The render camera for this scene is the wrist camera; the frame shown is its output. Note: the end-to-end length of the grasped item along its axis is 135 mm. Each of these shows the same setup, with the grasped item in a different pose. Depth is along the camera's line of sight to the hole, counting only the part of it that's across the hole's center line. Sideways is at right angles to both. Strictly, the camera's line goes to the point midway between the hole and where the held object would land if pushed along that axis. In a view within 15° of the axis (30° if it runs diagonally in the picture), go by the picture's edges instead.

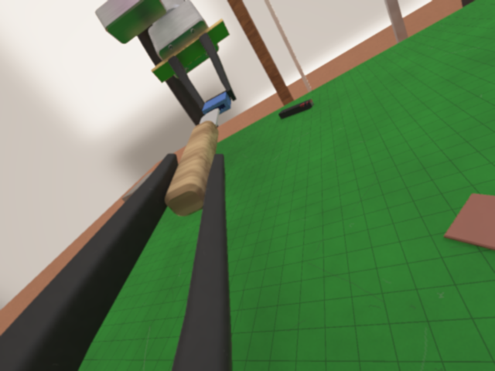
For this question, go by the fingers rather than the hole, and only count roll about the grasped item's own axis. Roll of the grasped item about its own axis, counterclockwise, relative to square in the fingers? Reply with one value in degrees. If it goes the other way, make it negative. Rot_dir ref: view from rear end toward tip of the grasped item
+27

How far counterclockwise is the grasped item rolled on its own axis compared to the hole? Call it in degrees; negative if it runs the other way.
+1

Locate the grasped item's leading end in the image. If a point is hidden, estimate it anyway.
(211, 111)

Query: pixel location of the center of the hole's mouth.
(216, 109)

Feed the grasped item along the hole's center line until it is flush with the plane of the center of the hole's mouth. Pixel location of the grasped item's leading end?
(213, 104)

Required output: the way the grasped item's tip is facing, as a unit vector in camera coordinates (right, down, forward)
[-0.05, -0.53, 0.85]

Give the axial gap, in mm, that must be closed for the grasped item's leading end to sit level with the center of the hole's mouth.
Unclear from this far: about 22 to 48 mm. A closer look would help.

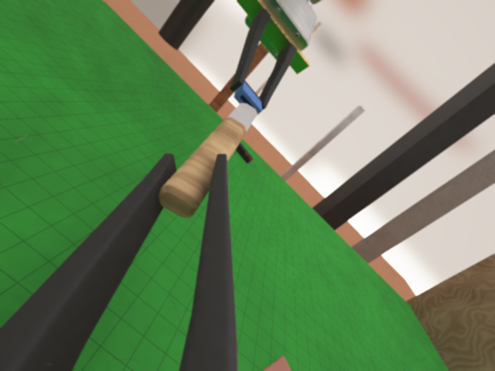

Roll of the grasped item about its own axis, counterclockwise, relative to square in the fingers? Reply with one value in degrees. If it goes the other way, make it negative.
-29

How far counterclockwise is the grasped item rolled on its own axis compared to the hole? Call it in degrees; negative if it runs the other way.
+20

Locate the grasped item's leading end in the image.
(250, 106)

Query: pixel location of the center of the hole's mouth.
(248, 104)

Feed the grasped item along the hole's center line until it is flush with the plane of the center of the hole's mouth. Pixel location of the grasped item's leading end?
(250, 103)

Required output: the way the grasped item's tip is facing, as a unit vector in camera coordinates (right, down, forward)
[0.24, -0.56, 0.80]

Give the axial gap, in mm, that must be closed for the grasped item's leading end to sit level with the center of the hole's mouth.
Unclear from this far: about 7 to 31 mm. A closer look would help.

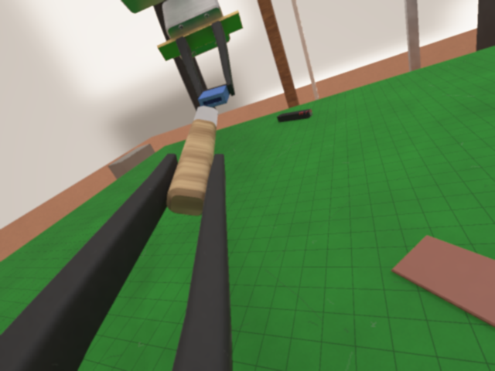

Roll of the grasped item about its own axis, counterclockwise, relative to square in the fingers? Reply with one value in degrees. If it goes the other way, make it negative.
-13

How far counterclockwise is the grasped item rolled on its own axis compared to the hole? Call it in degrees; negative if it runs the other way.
-28

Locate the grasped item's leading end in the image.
(208, 107)

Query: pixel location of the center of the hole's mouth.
(212, 101)

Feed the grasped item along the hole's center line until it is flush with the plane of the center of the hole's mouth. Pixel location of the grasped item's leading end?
(213, 98)

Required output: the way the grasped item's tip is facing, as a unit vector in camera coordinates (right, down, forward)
[-0.07, -0.56, 0.83]

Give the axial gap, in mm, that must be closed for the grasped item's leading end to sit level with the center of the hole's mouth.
Unclear from this far: about 25 to 52 mm. A closer look would help.

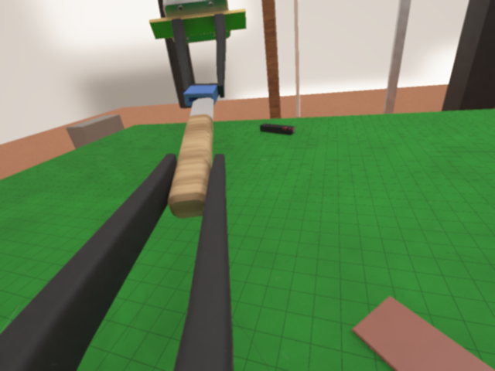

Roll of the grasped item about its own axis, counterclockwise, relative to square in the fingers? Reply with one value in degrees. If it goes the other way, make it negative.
+4

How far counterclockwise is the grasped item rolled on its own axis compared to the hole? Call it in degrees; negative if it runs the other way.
+3

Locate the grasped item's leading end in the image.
(204, 98)

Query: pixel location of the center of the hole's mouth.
(199, 99)

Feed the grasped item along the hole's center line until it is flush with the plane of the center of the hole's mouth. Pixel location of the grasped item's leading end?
(205, 95)

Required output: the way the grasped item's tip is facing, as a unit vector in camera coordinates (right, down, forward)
[-0.09, -0.62, 0.78]

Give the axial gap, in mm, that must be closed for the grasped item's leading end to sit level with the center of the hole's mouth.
Unclear from this far: about 6 to 30 mm. A closer look would help.

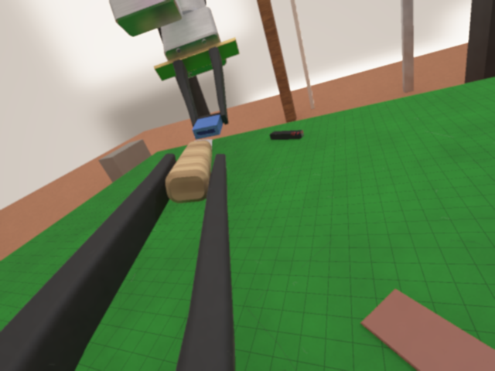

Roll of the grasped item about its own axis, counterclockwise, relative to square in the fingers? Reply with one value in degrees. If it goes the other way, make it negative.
+3

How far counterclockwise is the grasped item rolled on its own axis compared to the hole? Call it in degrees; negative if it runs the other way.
-10

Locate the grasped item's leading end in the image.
(203, 140)

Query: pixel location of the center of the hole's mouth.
(205, 132)

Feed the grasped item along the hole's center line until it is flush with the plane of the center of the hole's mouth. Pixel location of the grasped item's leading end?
(207, 130)

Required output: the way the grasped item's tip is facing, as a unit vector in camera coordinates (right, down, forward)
[-0.12, -0.31, 0.94]

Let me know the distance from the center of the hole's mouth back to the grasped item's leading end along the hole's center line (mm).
25 mm

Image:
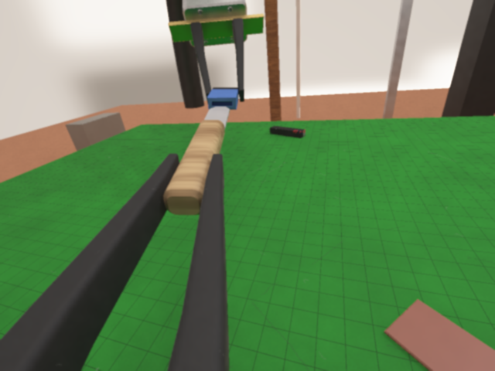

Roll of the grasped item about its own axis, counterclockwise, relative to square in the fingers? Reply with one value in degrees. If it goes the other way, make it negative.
0

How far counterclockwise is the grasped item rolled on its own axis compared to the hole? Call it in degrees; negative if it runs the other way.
0

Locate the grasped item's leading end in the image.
(220, 107)

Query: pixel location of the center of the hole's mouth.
(222, 103)

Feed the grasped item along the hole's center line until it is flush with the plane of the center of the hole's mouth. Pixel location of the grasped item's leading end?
(222, 103)

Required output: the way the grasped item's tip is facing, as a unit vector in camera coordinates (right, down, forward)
[0.02, -0.56, 0.83]

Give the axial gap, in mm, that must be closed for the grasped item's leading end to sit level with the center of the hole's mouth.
Unclear from this far: about 7 to 32 mm. A closer look would help.
